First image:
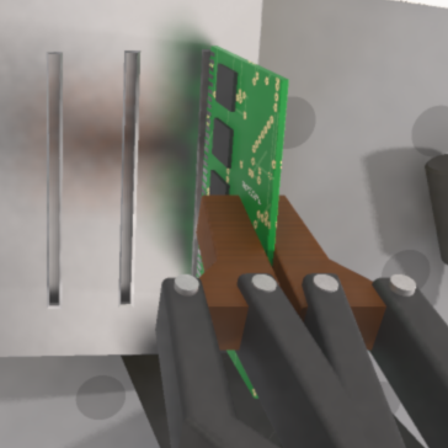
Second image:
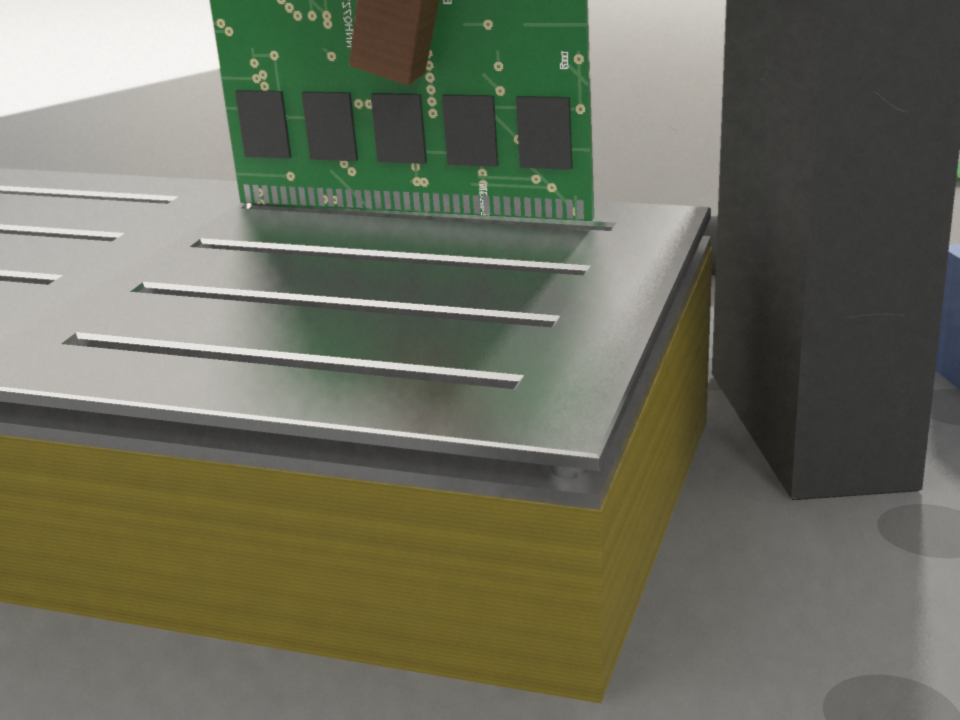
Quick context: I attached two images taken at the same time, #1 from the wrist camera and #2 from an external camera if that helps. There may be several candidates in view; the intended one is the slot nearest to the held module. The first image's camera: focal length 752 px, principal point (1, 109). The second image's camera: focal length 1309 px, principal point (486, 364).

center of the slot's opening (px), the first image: (203, 183)
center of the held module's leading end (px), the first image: (205, 175)
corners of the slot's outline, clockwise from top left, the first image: (204, 52), (215, 52), (202, 303), (192, 303)
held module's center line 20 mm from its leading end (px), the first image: (228, 200)
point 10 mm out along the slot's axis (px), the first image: (213, 195)
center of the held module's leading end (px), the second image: (409, 210)
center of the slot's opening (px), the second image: (421, 215)
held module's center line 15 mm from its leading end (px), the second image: (402, 134)
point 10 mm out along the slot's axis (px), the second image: (417, 164)
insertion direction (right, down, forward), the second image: [0.05, 0.89, 0.45]
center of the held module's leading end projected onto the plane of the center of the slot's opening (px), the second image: (410, 214)
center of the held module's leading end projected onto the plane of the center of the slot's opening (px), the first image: (204, 174)
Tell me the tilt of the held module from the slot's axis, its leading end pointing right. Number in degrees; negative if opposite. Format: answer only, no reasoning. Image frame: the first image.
-1
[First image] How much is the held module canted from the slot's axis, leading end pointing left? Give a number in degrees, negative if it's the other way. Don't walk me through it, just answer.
1
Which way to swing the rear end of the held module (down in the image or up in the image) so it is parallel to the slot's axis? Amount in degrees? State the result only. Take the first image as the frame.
1° down
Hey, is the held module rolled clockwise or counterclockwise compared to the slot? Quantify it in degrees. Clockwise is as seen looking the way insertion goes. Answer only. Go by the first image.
1° clockwise
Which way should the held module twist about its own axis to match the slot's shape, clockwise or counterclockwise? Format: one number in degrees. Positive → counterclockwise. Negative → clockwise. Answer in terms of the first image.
1
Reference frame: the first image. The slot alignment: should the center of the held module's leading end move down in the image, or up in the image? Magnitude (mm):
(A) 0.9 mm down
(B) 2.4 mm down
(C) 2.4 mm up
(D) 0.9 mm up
B
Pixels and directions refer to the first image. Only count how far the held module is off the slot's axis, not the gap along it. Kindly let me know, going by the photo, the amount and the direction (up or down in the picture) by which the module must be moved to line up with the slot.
Down, 2.4 mm
